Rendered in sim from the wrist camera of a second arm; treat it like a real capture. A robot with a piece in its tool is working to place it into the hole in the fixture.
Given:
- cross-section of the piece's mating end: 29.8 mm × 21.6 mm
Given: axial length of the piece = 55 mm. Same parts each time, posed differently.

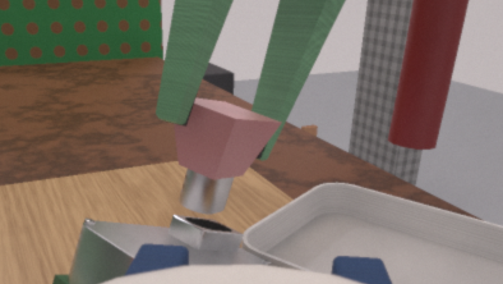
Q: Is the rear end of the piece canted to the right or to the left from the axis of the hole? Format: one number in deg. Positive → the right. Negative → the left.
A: -1
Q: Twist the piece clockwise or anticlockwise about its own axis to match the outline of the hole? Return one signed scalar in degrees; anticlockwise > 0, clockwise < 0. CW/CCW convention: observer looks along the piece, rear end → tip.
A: -17
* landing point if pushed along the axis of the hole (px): (195, 223)

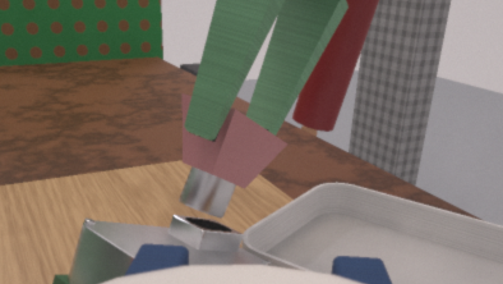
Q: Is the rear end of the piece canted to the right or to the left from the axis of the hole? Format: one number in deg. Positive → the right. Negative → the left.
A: 5
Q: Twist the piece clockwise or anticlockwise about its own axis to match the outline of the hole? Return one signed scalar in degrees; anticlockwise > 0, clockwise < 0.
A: -5
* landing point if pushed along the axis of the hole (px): (196, 221)

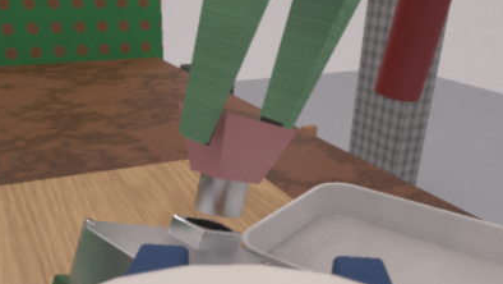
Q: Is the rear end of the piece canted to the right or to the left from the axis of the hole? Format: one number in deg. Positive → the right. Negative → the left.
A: -4
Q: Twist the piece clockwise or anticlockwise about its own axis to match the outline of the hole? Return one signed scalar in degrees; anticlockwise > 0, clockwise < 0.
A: 2
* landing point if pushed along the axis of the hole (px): (212, 226)
